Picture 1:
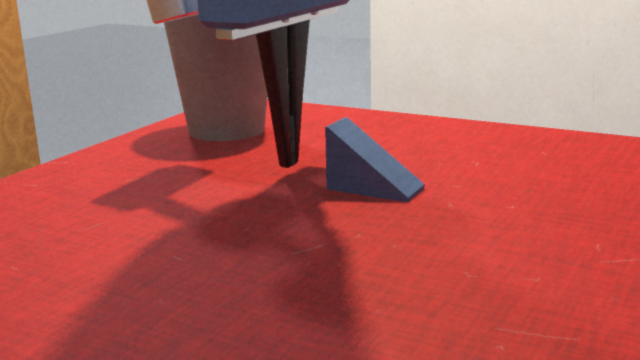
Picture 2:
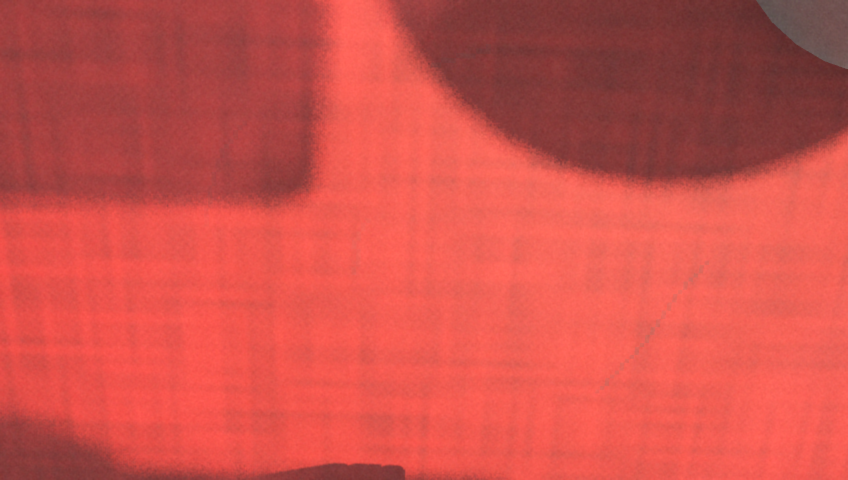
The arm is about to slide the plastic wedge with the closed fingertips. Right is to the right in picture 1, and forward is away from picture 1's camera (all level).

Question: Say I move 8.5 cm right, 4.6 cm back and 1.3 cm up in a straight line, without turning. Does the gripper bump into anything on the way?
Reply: Yes.
